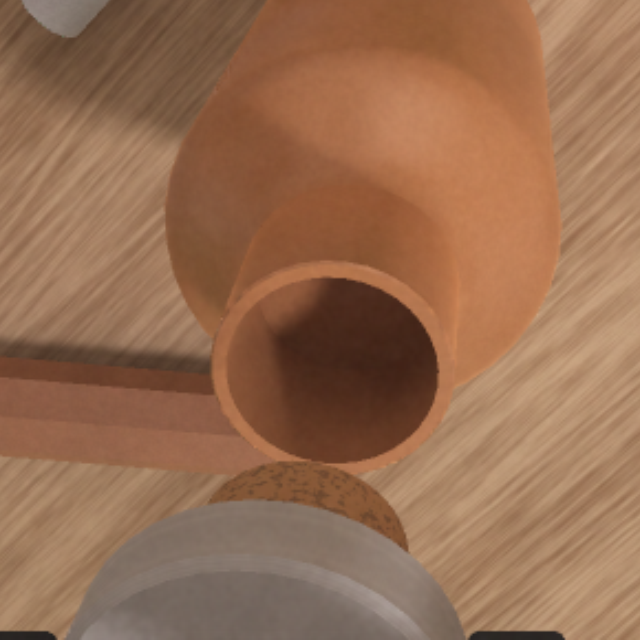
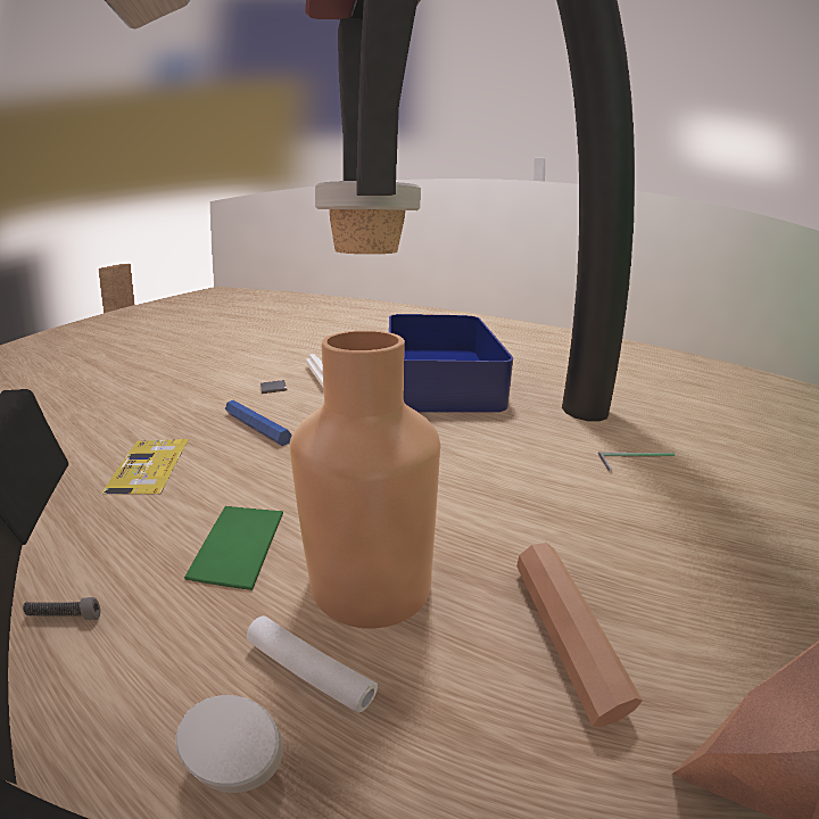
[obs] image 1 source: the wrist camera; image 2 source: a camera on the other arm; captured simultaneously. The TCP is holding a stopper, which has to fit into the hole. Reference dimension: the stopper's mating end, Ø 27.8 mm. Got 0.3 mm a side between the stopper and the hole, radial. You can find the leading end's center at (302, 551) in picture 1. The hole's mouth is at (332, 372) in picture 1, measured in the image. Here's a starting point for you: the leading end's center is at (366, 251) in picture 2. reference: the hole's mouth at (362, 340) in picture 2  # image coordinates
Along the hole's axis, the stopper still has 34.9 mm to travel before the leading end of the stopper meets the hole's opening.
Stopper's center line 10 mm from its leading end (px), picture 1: (285, 615)
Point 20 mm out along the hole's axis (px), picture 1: (313, 460)
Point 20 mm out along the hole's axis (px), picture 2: (362, 289)
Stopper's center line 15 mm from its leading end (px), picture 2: (367, 211)
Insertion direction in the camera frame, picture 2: [-0.02, 0.92, 0.39]
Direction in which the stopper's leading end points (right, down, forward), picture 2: [-0.05, 0.91, 0.42]
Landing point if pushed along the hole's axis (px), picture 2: (366, 339)
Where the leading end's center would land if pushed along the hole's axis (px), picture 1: (337, 382)

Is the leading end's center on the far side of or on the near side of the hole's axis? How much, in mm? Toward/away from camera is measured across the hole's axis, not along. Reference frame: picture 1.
1.4 mm to the far side

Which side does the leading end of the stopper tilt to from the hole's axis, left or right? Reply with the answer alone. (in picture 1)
Right

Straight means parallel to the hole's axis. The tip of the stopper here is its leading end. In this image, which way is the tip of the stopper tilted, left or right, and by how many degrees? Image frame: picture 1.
Right, 1.9 degrees

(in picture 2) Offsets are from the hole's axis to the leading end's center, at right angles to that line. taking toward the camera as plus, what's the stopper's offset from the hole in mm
-0.8 mm

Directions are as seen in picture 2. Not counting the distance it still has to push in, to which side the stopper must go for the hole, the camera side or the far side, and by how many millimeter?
To the camera side, 0.8 mm.
